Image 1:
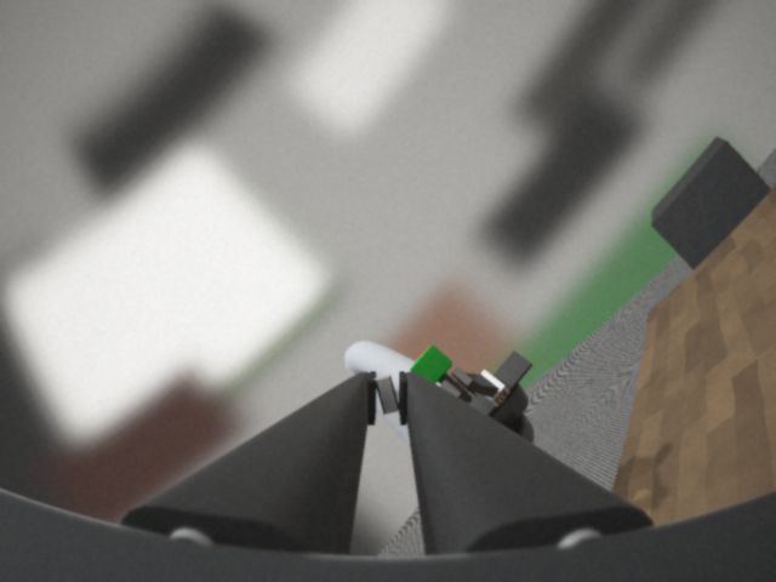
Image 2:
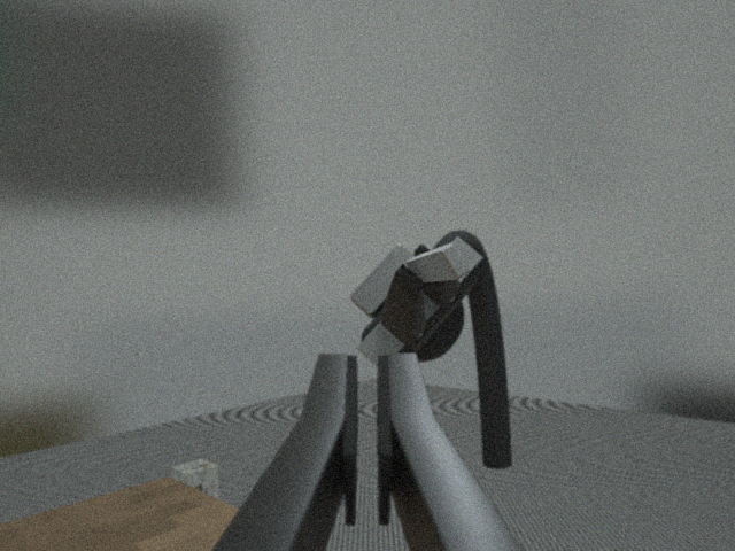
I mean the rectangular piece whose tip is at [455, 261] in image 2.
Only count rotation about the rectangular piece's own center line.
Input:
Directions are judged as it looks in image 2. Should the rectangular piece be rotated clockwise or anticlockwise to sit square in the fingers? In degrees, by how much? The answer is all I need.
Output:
15° anticlockwise

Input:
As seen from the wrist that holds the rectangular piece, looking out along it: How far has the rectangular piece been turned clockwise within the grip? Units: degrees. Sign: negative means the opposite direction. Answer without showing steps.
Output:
-15
